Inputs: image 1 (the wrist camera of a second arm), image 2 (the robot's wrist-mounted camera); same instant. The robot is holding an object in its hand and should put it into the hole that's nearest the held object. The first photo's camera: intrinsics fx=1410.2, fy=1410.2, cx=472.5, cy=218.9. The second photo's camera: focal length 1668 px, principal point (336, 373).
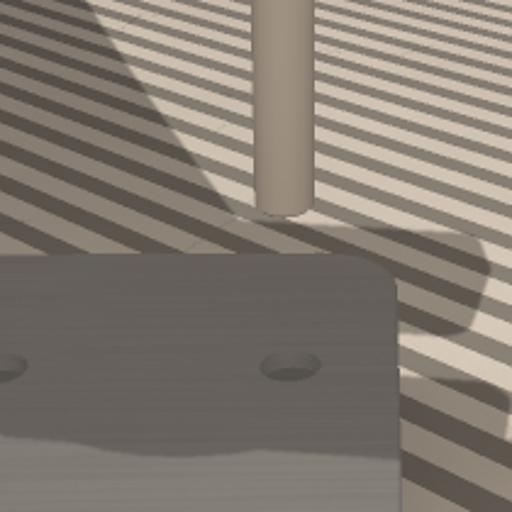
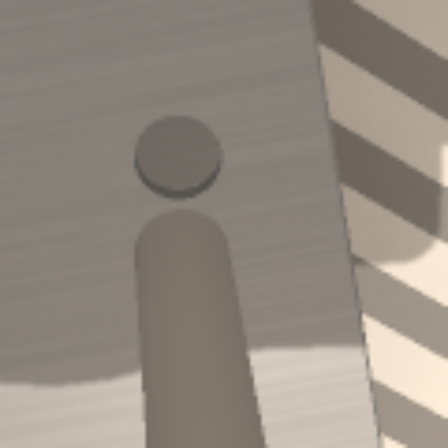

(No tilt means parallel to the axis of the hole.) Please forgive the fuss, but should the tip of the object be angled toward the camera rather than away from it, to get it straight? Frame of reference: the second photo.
No
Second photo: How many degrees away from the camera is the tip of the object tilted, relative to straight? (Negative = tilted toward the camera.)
-2.2°
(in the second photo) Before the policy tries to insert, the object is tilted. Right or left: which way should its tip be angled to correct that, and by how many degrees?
Right, 2.0 degrees
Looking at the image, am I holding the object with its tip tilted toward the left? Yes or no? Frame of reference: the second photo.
Yes
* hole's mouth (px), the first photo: (290, 365)
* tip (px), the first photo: (284, 205)
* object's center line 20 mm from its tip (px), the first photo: (283, 56)
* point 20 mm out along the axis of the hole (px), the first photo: (285, 229)
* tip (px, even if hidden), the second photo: (181, 251)
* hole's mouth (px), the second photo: (178, 157)
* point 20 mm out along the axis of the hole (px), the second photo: (180, 234)
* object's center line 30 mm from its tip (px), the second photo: (204, 438)
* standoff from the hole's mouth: 23.4 mm
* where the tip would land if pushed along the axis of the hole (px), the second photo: (178, 158)
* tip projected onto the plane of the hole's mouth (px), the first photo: (290, 366)
